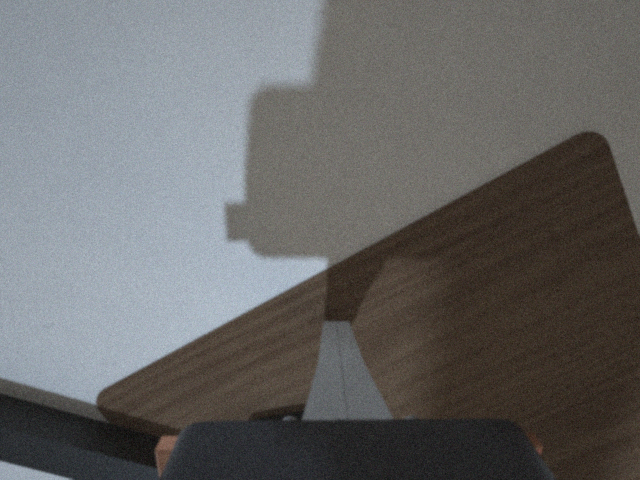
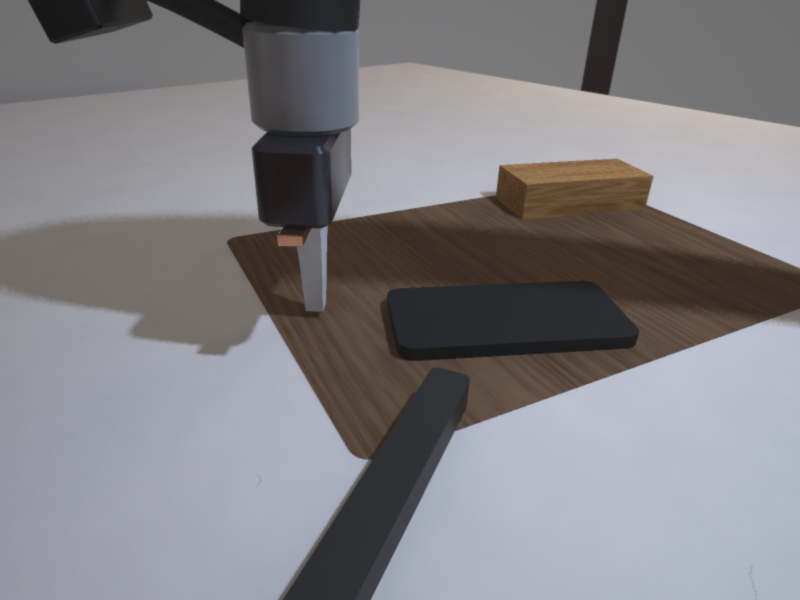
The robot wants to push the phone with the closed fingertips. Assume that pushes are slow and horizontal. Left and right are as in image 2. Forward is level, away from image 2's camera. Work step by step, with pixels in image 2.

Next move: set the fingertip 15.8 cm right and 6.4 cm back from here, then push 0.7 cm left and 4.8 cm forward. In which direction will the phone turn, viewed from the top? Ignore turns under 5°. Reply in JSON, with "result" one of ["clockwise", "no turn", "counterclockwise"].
Center of mass: (506, 316)
Path: (586, 373) to (554, 326)
Looking along the push, its line passes 2.7 cm right of the center of mass.
Pushing on the right turns it counterclockwise.
Answer: {"result": "counterclockwise"}
